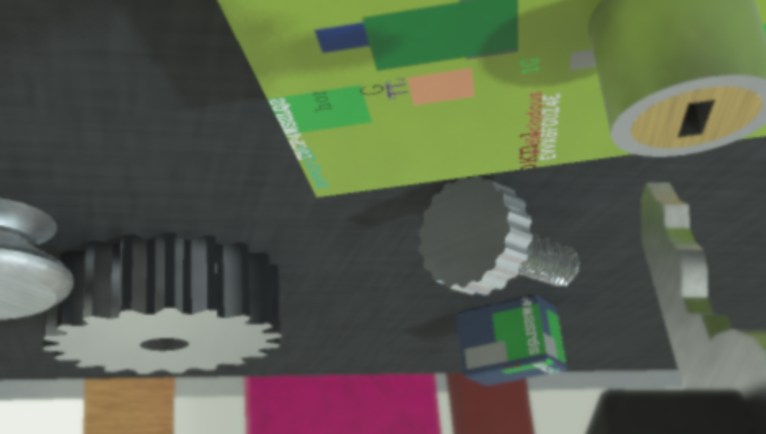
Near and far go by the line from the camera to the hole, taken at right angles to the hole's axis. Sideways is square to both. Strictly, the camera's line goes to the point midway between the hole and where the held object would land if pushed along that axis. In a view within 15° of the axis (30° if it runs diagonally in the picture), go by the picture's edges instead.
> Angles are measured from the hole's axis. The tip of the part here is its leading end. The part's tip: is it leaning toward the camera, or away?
away

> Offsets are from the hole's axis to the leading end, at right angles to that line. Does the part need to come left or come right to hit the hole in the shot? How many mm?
Right, 5.3 mm

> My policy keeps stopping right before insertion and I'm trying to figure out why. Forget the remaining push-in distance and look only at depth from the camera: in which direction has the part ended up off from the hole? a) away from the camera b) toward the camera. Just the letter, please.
b

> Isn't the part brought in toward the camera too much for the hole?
Yes

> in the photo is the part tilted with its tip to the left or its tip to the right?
left

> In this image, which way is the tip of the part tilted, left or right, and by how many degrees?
Left, 4 degrees

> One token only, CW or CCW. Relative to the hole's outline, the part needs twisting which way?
CCW

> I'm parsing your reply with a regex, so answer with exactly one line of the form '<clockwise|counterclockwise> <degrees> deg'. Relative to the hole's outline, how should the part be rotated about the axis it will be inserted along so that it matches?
counterclockwise 11 deg
